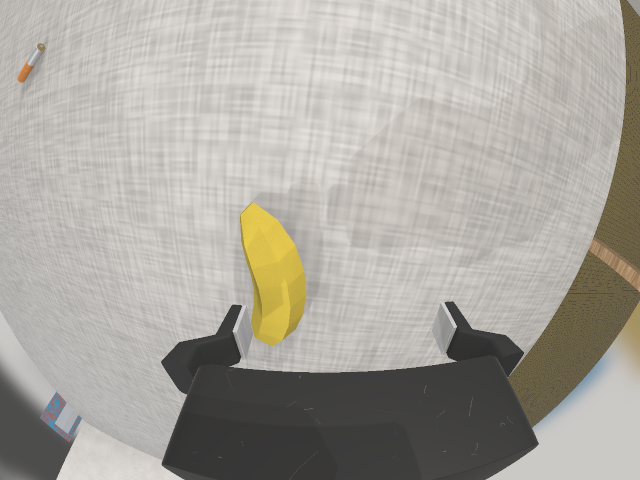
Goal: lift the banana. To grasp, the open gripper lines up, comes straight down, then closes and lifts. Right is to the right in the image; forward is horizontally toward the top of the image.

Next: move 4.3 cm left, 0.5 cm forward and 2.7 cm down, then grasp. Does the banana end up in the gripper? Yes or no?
Yes

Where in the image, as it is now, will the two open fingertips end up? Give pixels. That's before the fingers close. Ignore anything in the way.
(199, 282) and (359, 285)

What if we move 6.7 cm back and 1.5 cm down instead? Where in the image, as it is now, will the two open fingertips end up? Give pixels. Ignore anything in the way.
(269, 368) and (406, 366)

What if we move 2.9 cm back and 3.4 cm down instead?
(266, 317) and (411, 315)

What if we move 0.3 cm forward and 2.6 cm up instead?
(237, 350) and (452, 345)

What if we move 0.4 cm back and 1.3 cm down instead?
(255, 311) and (427, 308)

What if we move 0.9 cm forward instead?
(247, 308) and (439, 305)

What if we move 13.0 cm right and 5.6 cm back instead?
(441, 371) and (540, 348)
